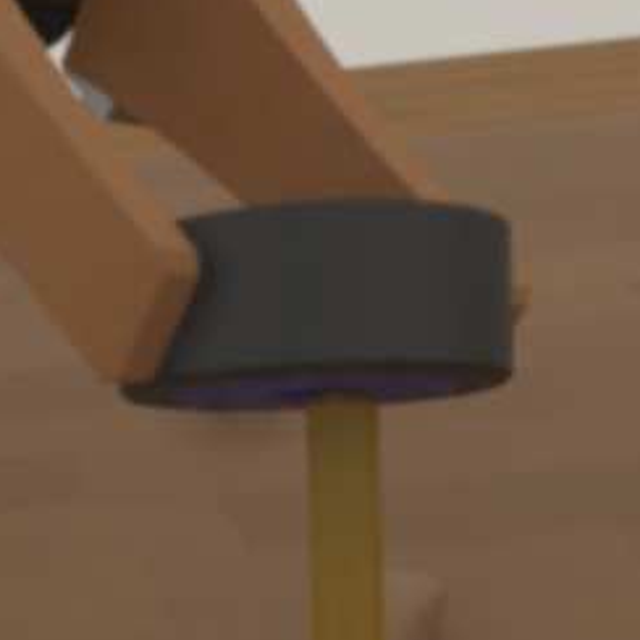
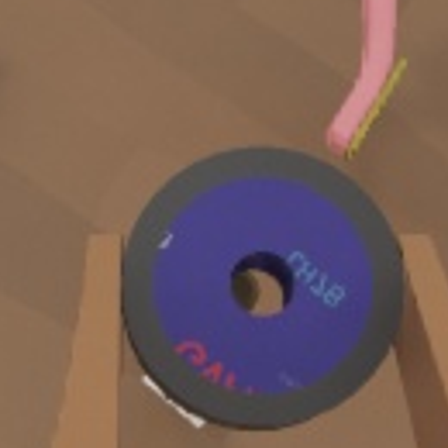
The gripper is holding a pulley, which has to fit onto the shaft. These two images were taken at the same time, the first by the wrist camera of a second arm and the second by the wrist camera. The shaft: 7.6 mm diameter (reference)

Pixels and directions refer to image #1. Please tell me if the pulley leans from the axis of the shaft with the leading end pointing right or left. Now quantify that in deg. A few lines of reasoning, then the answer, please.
Leading end at (312, 393)
10 mm back along its center line: (309, 299)
If it were straight, that would be at (309, 299)
The difference has a component of 0.3 px right
At about 9.54 px/mm, that's 0.3 / 9.54 = 0.0 mm
Its back end leans asin(0.0 / 10) = 0° that way
Answer: 0°
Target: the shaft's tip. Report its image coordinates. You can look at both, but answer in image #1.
(341, 394)
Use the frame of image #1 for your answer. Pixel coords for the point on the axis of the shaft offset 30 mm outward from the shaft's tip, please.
(333, 111)
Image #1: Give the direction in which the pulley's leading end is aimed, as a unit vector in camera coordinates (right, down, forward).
[0.03, 1.00, 0.02]
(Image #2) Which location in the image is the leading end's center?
(253, 300)
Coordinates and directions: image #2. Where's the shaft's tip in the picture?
(236, 289)
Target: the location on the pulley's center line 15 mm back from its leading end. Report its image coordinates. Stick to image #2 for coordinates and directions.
(262, 284)
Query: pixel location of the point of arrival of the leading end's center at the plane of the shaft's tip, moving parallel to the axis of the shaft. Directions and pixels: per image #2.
(253, 300)
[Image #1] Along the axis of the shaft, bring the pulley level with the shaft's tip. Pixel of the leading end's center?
(312, 395)
